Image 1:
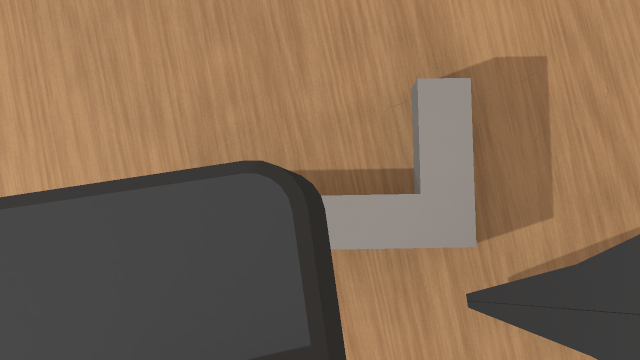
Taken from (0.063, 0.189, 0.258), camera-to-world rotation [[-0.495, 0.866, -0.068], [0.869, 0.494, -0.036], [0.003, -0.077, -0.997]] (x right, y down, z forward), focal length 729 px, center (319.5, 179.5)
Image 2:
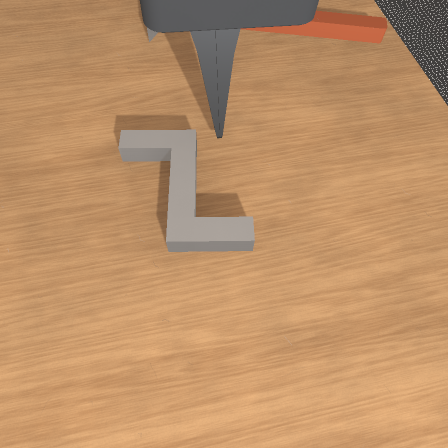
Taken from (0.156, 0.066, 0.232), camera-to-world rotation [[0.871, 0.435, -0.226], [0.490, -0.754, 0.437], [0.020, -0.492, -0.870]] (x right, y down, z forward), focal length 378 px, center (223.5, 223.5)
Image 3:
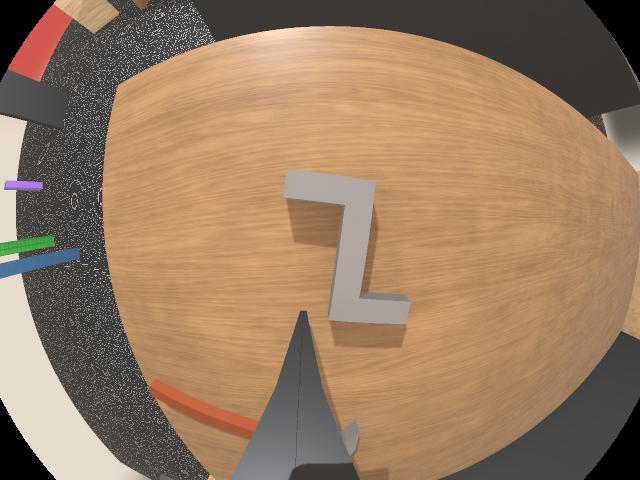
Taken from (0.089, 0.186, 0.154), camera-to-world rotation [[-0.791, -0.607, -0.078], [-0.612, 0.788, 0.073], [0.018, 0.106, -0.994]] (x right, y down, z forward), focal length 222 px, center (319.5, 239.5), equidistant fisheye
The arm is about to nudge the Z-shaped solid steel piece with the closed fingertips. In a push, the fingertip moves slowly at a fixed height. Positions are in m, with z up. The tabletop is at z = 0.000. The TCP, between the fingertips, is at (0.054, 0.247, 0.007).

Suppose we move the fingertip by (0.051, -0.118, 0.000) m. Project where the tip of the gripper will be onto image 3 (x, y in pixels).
(349, 138)

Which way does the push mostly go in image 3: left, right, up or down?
up

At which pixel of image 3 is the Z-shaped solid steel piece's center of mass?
(350, 251)

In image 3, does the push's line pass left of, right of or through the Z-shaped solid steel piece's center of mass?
Left of it

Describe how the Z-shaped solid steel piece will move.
It slides, and turns clockwise by about 20° (seen from above).
